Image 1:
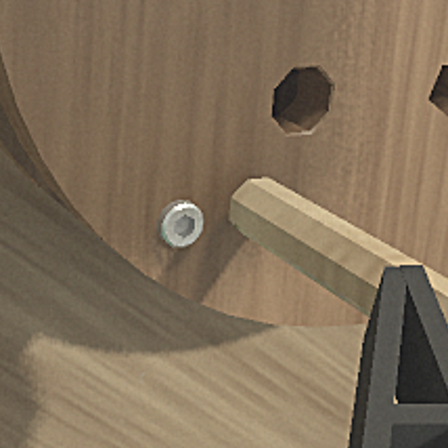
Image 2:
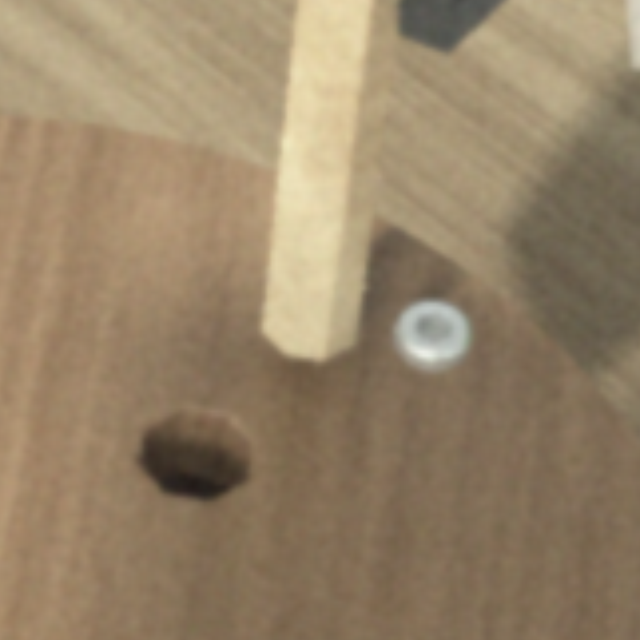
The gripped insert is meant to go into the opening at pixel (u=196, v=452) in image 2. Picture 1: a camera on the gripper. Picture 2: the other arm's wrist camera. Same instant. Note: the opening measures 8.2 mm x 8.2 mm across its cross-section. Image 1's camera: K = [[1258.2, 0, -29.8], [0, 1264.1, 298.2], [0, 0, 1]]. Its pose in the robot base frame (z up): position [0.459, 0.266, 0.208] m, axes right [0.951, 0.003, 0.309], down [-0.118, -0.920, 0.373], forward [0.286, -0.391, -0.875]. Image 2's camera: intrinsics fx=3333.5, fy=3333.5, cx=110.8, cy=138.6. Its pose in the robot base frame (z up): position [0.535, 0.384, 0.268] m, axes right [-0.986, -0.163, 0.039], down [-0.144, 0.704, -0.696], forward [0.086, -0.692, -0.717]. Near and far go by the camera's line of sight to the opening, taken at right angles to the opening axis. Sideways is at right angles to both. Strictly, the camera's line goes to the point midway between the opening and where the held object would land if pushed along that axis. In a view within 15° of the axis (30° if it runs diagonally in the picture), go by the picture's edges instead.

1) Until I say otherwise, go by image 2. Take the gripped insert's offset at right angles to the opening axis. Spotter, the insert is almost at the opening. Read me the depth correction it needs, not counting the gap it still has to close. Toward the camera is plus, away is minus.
+12 mm

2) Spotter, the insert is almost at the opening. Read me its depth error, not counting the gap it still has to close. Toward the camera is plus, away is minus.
-12 mm

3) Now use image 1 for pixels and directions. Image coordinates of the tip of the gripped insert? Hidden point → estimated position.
(253, 204)

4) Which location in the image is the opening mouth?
(302, 101)

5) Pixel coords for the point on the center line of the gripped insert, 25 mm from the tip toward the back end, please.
(369, 275)

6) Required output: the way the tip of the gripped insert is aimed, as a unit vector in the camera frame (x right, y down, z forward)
[-0.31, -0.37, 0.88]

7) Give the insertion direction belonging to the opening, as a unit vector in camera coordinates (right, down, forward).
[-0.31, -0.37, 0.88]

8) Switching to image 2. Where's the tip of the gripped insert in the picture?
(310, 326)

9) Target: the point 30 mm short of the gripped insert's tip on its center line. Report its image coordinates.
(345, 46)

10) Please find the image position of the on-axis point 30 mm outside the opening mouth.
(221, 175)

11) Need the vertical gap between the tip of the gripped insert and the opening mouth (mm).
2 mm

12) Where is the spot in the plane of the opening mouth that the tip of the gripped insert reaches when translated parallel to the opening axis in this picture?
(308, 343)

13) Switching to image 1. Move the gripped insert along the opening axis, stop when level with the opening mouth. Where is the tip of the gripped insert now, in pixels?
(245, 199)
